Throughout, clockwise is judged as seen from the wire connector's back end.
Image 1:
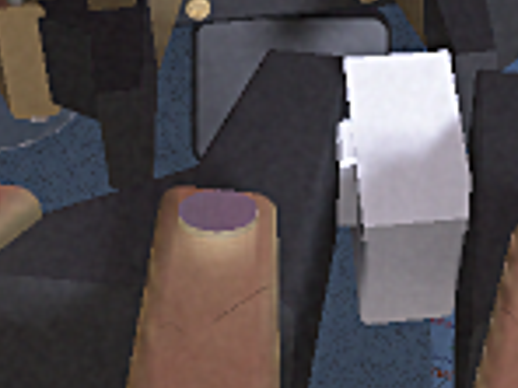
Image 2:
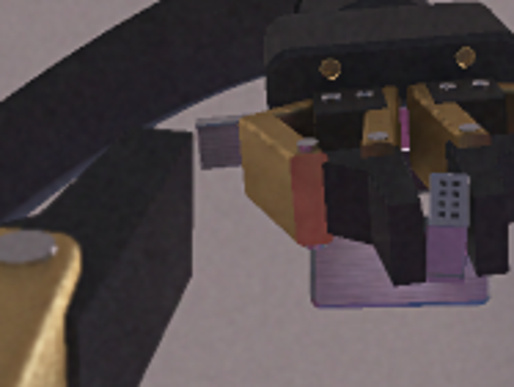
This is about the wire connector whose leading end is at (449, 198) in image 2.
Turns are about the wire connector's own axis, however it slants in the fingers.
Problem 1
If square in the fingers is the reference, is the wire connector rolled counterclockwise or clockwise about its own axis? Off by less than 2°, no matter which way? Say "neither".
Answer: counterclockwise
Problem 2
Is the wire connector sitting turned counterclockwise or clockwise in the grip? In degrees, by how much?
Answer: counterclockwise, 11.8°
